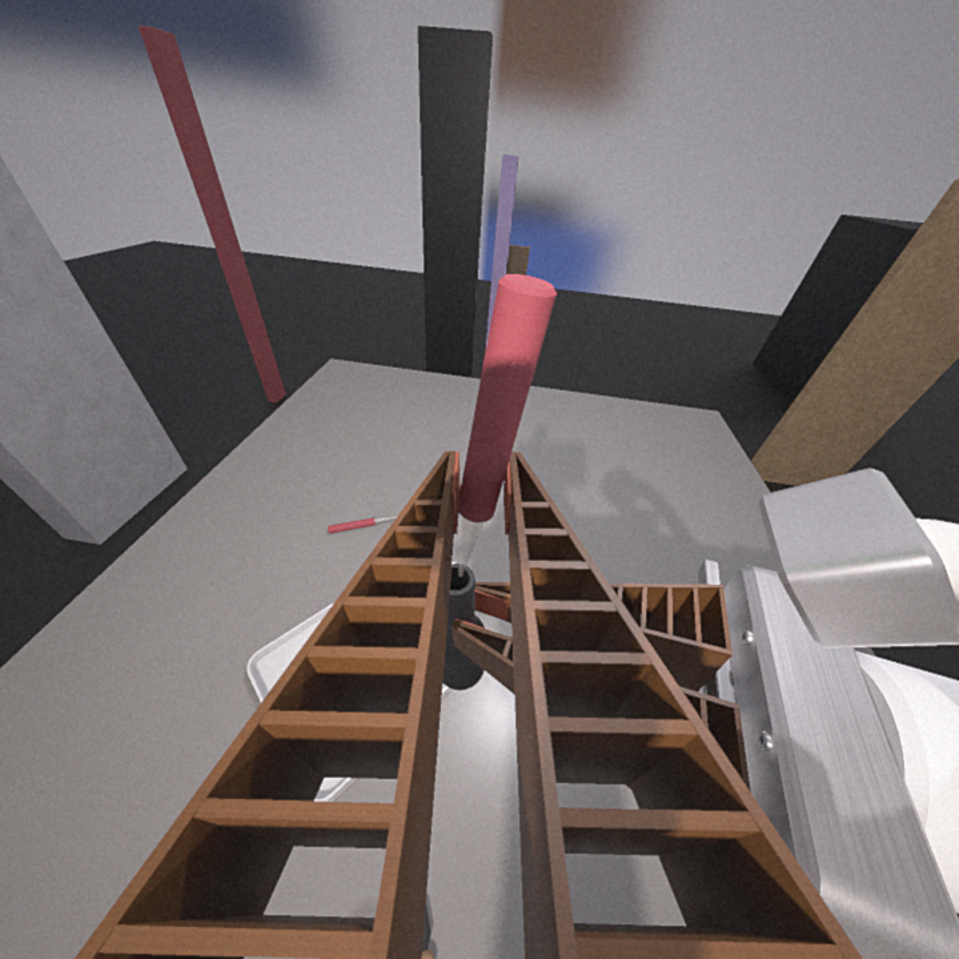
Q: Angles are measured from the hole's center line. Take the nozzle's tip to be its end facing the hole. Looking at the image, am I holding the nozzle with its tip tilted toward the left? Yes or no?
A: Yes

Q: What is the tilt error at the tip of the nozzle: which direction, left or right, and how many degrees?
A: Left, 9°

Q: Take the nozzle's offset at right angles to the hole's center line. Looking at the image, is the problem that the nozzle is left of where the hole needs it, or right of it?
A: It's right of it.

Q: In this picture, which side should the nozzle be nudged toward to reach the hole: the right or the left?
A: It should be nudged toward the left.

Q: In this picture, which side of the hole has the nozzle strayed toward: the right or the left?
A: It has strayed toward the right.

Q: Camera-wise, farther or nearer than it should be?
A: Nearer

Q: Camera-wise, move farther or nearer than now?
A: Farther

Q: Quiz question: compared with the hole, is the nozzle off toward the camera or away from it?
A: Toward it
